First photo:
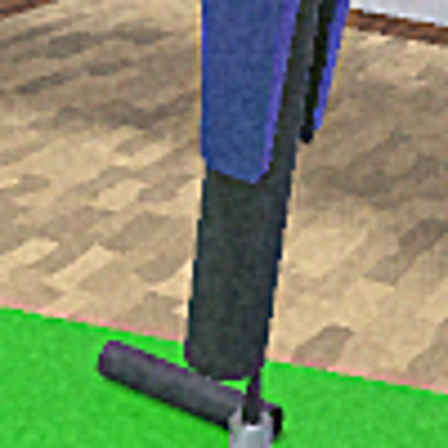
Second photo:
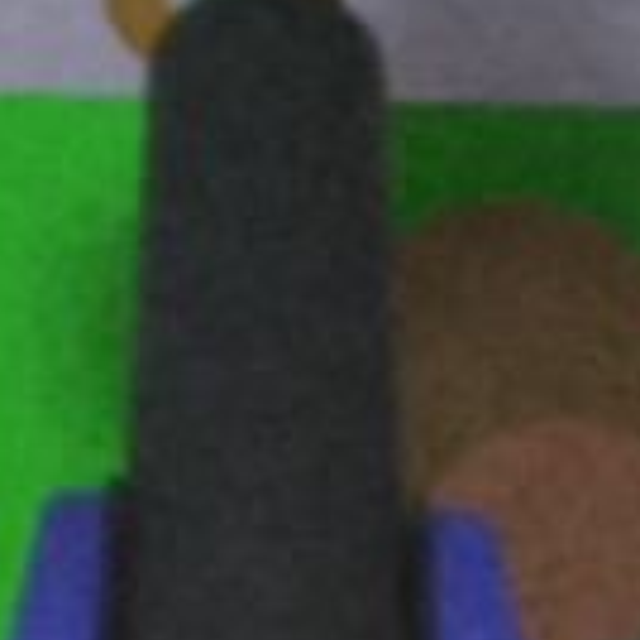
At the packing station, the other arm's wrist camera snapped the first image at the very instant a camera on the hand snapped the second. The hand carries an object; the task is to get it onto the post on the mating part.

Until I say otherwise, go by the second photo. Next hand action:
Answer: Tilt the object's rear end 7° right and 4° closer to the camera, pivoting on its leading end. Shift the object 1.0 mm left and 4.8 mm farther from the camera. Then push it straight on.
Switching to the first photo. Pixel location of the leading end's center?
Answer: (224, 358)
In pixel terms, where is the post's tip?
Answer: (256, 373)
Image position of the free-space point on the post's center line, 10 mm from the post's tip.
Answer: (262, 307)
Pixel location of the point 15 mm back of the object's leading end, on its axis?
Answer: (236, 266)
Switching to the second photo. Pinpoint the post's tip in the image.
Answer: (263, 157)
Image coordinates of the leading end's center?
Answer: (265, 76)
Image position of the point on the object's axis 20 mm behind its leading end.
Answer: (264, 340)
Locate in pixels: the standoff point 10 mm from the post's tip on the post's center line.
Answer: (286, 268)
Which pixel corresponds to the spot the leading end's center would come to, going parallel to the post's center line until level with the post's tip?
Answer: (263, 67)
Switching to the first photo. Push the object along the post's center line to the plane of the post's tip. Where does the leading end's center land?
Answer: (223, 364)
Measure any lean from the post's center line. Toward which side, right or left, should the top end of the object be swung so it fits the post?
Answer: left
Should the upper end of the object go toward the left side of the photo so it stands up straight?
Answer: Yes
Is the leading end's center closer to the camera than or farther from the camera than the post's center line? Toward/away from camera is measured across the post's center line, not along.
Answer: Farther
